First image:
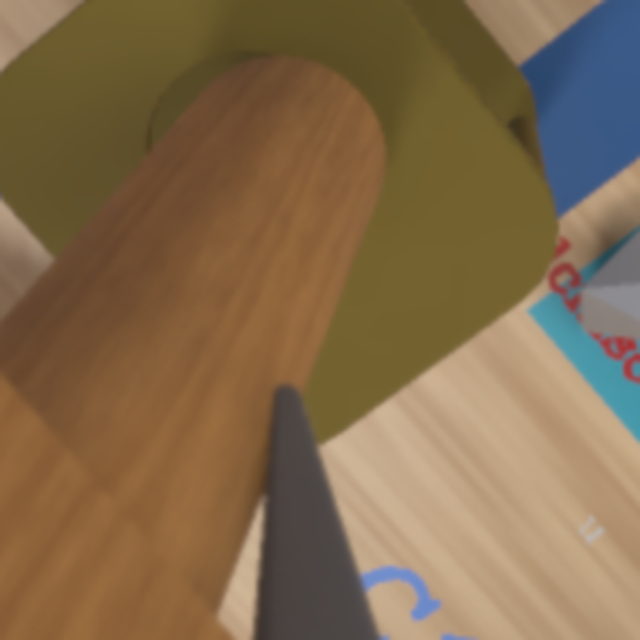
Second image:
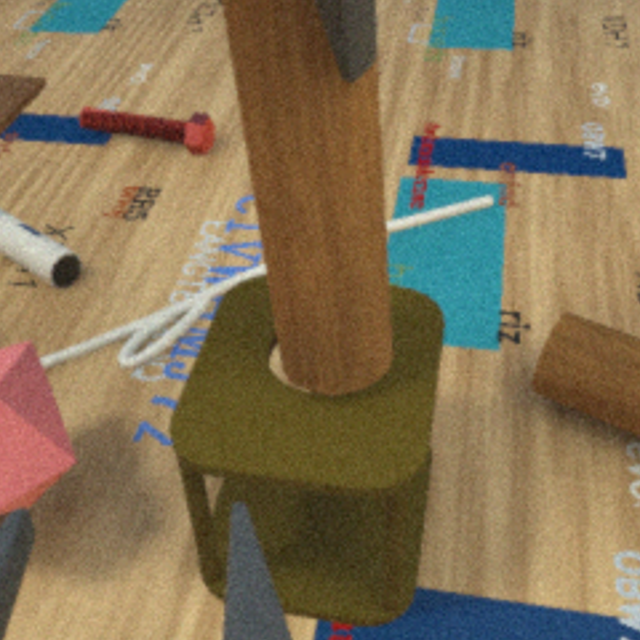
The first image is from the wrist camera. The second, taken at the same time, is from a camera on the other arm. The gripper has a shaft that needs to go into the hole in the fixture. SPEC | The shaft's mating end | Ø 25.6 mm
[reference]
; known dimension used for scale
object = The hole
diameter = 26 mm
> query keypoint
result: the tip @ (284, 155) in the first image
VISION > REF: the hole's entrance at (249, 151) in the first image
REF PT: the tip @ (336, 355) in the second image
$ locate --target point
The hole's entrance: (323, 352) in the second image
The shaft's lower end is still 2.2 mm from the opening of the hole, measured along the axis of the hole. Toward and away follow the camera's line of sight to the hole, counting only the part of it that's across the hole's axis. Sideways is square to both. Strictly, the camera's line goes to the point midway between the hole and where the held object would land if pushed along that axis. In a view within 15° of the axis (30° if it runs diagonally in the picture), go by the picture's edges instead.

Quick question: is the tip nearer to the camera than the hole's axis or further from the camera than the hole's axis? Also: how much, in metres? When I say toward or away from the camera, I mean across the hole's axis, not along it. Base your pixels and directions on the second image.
0.003 m nearer
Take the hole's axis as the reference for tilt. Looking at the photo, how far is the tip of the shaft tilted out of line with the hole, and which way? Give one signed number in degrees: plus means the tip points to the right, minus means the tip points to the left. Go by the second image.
4°
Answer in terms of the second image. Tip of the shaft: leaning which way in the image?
Right
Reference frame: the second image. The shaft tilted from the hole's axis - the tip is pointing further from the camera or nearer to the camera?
Nearer
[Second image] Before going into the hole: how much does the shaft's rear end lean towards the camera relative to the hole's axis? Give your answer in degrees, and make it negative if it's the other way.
-3
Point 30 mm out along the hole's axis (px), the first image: (214, 230)
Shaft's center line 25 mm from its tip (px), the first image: (242, 224)
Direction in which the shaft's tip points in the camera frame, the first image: [0.11, -0.27, 0.96]
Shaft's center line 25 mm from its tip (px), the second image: (326, 266)
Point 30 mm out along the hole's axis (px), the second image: (319, 249)
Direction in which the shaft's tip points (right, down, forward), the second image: [0.11, 0.76, 0.64]
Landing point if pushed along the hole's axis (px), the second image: (336, 362)
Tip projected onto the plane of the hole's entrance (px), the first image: (285, 150)
